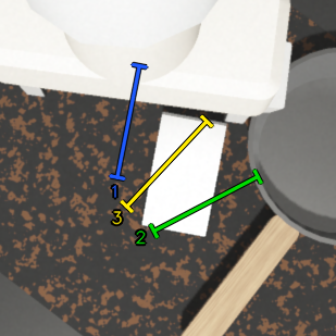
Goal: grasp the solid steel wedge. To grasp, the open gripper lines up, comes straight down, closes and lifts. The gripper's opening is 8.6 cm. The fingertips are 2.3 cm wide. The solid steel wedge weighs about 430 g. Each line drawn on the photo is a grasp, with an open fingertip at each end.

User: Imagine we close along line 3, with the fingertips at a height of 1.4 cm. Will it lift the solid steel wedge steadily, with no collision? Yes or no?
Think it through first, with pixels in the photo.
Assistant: Open fingertips: (126, 206) and (206, 121)
Way in: a finger hits the solid steel wedge at (211, 120).
Answer: No
